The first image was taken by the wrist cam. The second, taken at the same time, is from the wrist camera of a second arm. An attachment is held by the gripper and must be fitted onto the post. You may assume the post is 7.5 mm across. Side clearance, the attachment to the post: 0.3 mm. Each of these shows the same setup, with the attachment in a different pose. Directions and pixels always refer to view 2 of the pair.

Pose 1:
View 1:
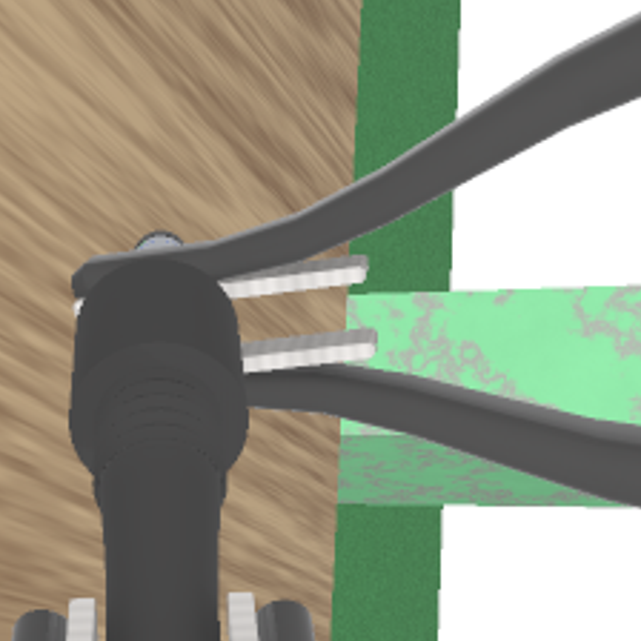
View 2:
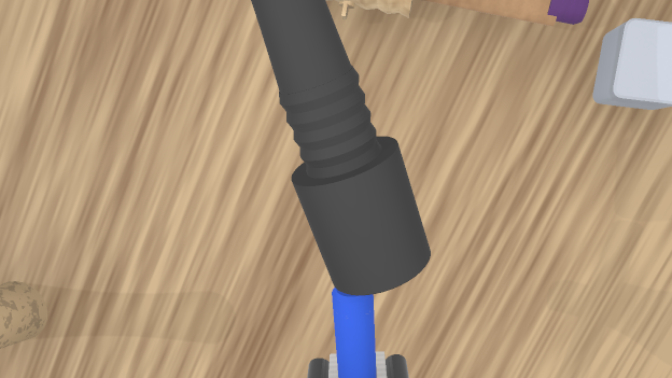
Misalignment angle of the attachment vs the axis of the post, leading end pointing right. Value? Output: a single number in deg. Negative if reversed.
16

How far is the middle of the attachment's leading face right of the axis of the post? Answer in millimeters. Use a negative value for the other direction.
5.3

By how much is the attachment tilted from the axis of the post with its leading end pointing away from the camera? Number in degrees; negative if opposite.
-2
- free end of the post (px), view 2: x=352, y=288
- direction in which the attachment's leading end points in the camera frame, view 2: [0.30, 0.82, 0.49]

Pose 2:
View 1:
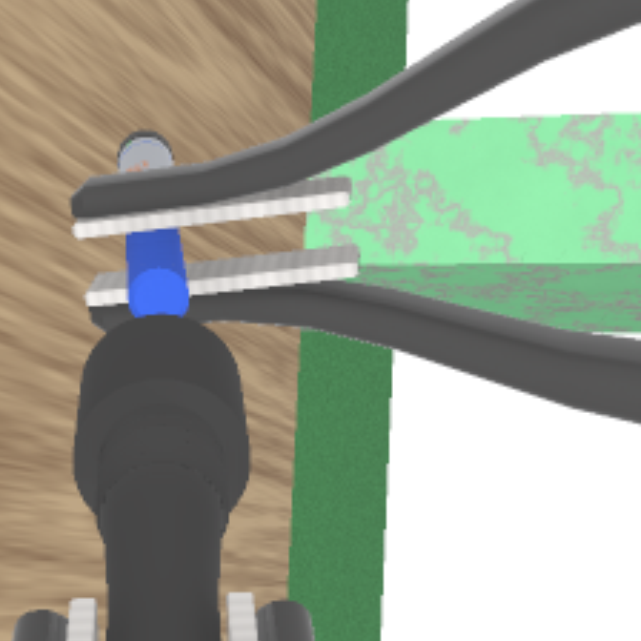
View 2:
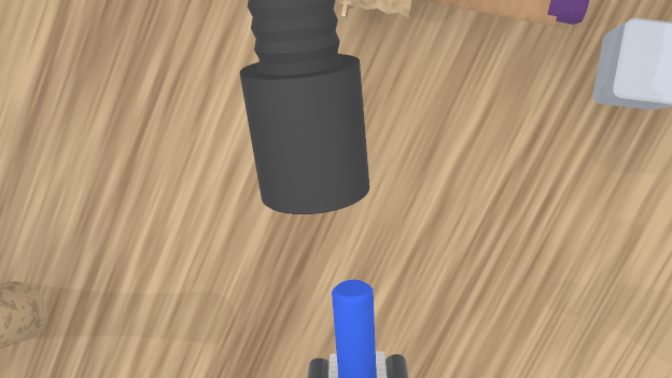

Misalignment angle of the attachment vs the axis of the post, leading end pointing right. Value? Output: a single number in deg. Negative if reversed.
2

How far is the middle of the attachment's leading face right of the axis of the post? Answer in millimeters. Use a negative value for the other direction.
-5.1

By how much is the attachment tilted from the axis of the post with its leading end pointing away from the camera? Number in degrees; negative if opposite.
-2
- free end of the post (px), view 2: x=352, y=288
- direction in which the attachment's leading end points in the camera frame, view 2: [0.08, 0.86, 0.51]

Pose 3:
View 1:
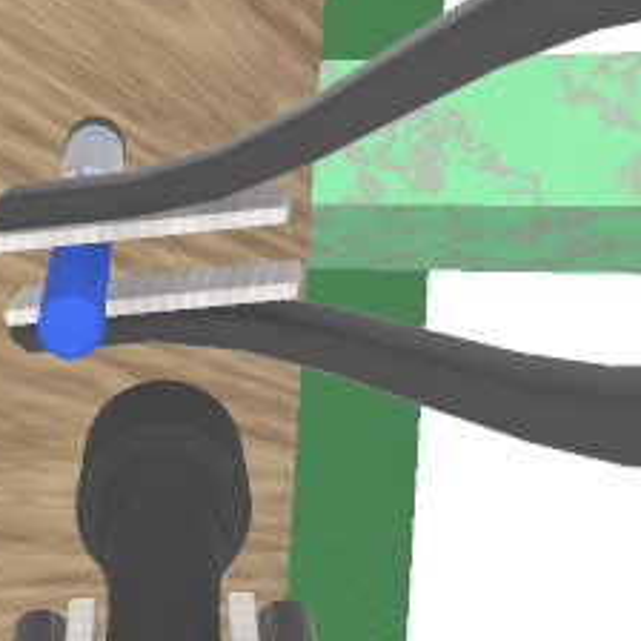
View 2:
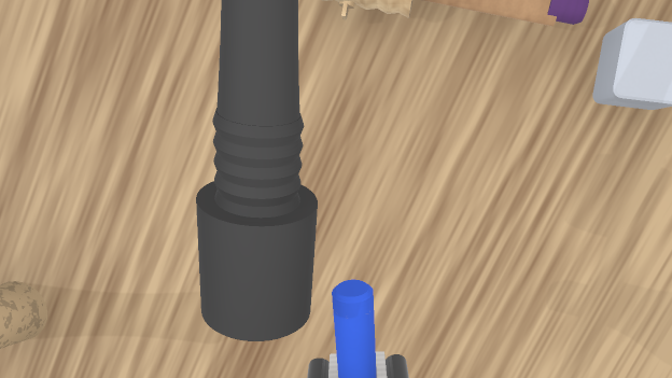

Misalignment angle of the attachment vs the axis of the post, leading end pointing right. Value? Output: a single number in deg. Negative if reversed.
-8

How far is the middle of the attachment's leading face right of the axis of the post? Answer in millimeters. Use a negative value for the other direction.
-16.8

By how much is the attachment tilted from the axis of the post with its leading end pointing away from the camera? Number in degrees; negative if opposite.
2
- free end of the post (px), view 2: x=352, y=288
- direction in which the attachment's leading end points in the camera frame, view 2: [-0.11, 0.84, 0.54]

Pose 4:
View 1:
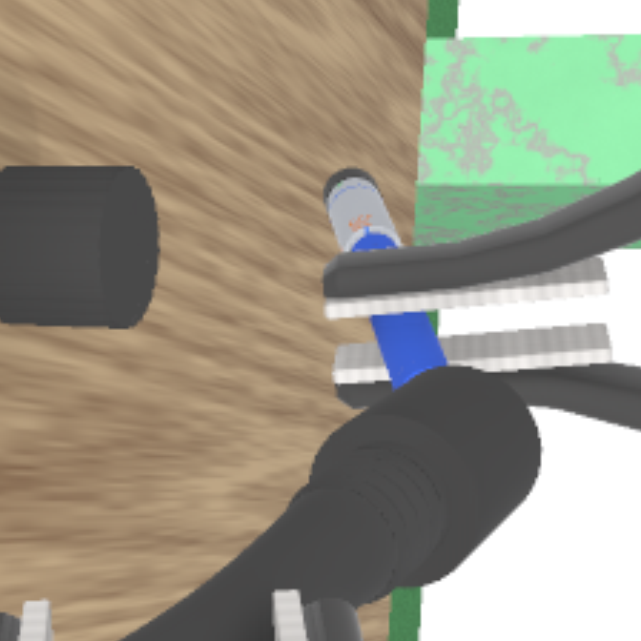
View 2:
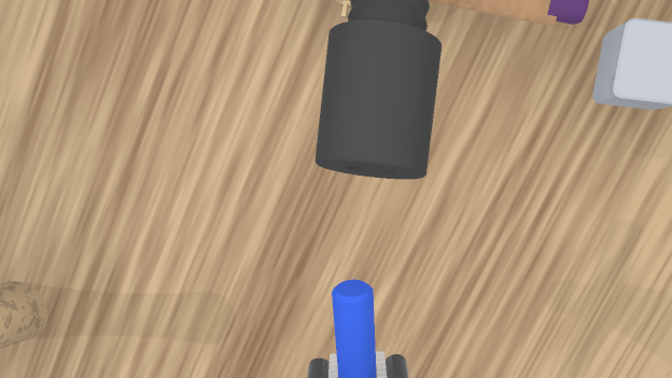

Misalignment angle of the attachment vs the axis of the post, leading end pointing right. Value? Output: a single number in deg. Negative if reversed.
-9

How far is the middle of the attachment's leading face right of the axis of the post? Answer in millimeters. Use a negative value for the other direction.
4.0

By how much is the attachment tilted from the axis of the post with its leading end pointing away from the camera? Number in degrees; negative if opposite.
-29
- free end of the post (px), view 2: x=352, y=288
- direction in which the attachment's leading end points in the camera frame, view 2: [-0.12, 0.99, 0.06]

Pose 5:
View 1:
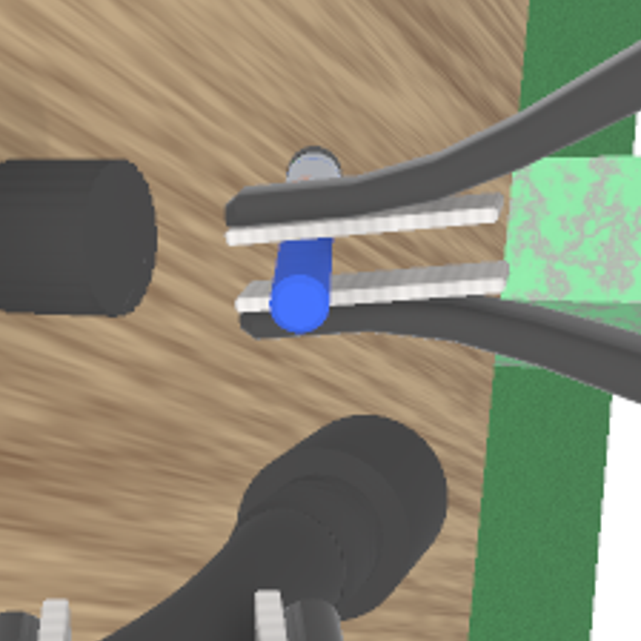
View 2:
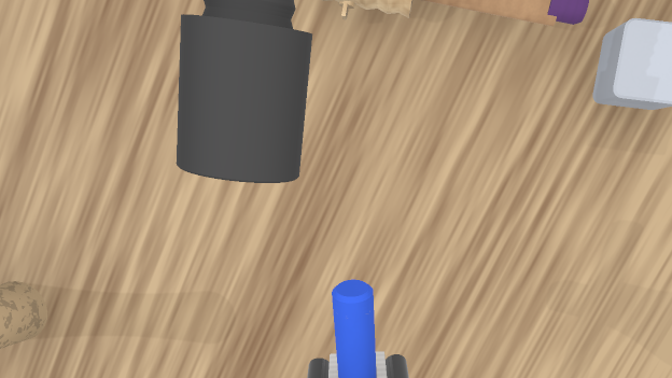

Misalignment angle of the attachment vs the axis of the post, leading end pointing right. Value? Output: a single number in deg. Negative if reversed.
-11

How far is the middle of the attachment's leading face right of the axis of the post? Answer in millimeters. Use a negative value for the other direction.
-16.3

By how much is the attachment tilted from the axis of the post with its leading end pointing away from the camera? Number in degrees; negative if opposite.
-12
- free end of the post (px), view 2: x=352, y=288
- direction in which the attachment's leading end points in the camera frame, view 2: [-0.13, 0.94, 0.32]
